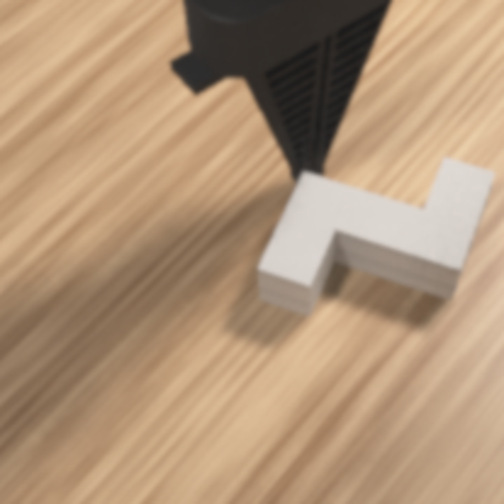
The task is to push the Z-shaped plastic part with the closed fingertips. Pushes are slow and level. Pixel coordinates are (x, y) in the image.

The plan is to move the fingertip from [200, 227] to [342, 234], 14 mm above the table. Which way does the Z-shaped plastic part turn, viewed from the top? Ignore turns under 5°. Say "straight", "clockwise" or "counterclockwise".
straight
